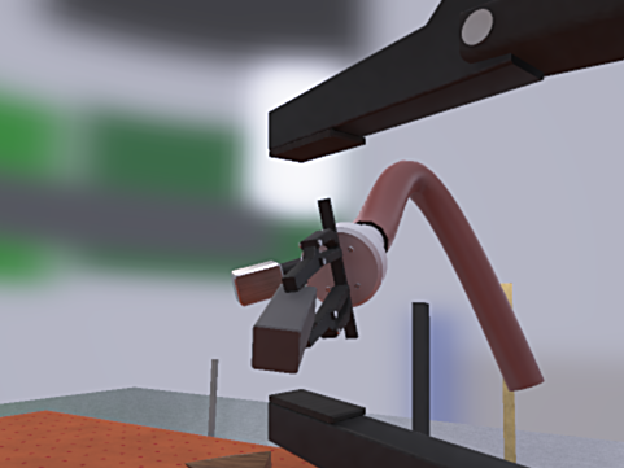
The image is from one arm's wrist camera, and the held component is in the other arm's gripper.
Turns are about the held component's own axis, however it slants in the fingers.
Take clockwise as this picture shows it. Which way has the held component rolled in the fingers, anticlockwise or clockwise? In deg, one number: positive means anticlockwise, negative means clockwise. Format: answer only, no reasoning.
-16
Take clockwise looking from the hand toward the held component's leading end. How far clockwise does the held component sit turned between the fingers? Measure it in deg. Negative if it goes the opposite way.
-16
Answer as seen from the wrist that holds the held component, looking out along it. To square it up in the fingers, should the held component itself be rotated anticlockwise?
No
